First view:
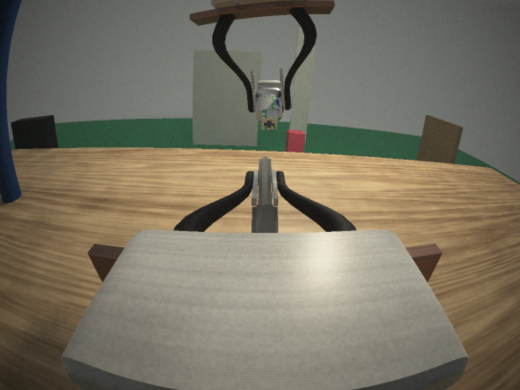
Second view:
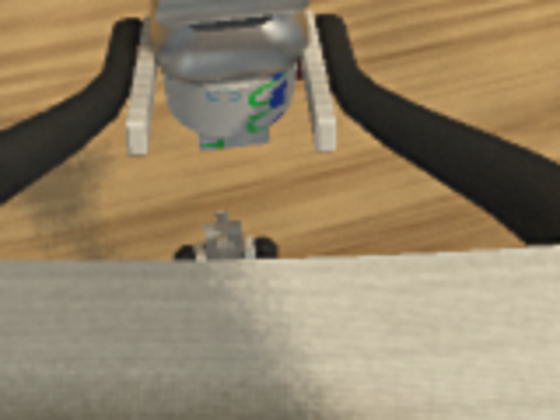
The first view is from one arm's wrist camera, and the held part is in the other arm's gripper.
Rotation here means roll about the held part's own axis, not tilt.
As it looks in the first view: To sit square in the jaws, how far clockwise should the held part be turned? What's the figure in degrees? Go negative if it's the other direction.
-6

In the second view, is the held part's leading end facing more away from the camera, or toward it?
Away

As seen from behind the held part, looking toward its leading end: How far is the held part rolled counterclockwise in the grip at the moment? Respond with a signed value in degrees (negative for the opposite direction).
6
